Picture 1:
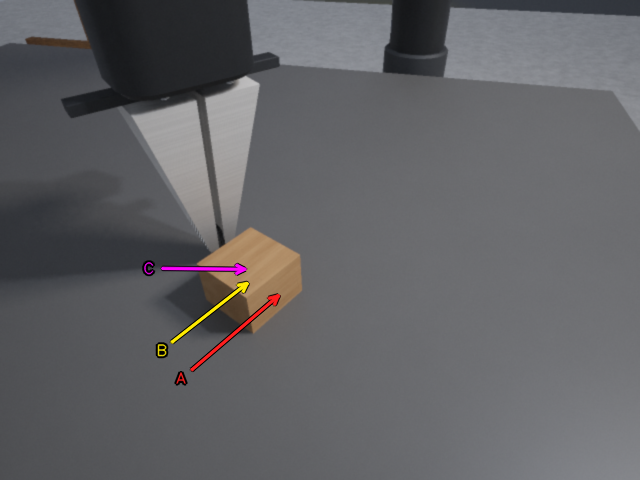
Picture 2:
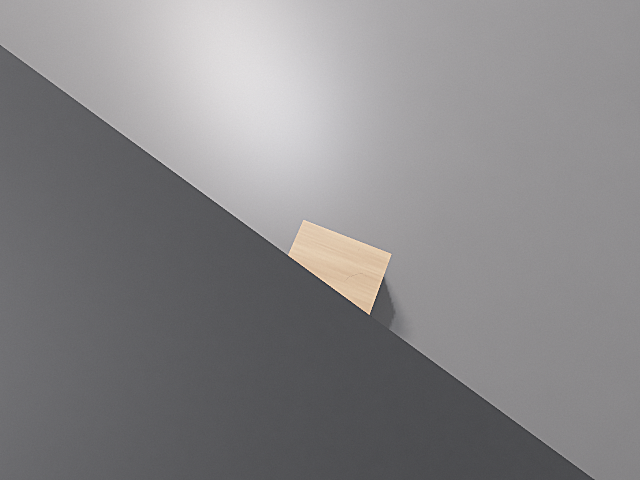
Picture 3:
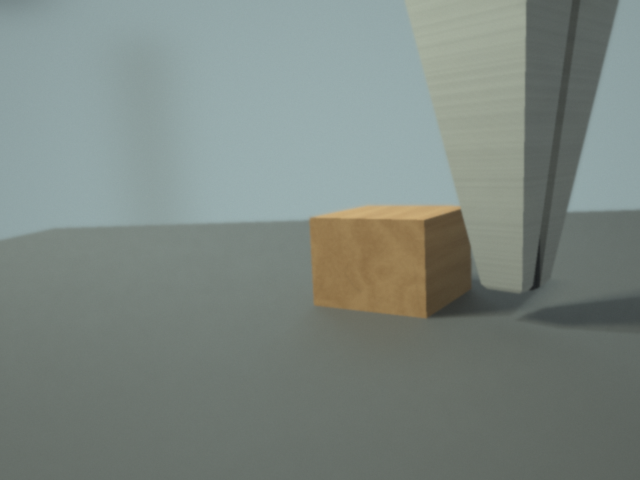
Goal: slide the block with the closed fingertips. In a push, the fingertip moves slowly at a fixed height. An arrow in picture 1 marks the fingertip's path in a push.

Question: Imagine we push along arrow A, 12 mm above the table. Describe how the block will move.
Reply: It slides, and turns counterclockwise by about 50° (seen from above).
